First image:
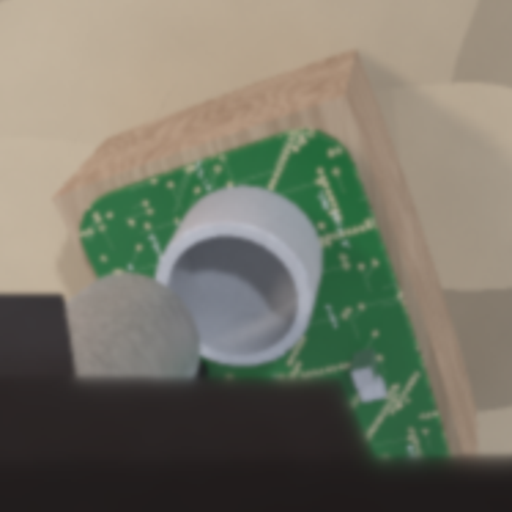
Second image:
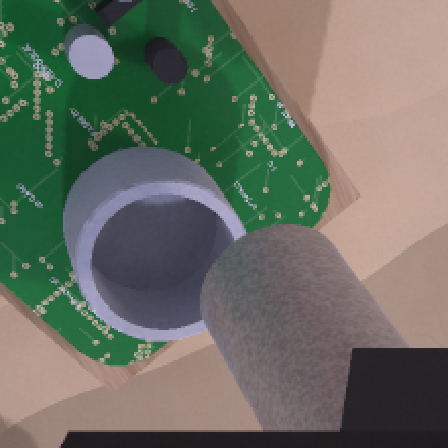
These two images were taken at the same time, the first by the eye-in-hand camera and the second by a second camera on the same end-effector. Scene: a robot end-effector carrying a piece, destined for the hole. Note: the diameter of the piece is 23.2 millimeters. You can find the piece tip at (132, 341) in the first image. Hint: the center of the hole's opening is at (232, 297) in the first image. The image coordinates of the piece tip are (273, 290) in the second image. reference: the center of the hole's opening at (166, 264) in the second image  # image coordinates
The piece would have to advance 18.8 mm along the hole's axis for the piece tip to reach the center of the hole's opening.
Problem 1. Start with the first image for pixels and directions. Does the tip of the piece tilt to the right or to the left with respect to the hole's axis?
right
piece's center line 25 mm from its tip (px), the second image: (340, 394)
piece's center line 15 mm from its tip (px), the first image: (98, 374)
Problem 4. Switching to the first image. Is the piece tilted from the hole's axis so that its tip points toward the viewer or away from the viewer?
away
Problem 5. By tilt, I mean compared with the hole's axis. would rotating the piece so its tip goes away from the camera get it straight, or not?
no
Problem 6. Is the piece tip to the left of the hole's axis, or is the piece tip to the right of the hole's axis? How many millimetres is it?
left, 12 mm
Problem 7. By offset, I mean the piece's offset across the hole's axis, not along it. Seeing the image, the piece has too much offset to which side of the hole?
The left
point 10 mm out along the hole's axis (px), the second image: (179, 290)
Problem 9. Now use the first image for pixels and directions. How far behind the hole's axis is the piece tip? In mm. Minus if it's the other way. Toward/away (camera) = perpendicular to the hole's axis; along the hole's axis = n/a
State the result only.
5
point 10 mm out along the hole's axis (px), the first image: (220, 325)
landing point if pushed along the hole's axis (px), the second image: (242, 243)
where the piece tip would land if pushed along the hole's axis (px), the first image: (161, 288)
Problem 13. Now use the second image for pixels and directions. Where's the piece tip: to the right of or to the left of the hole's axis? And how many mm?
right, 13 mm
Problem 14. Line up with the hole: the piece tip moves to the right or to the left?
left
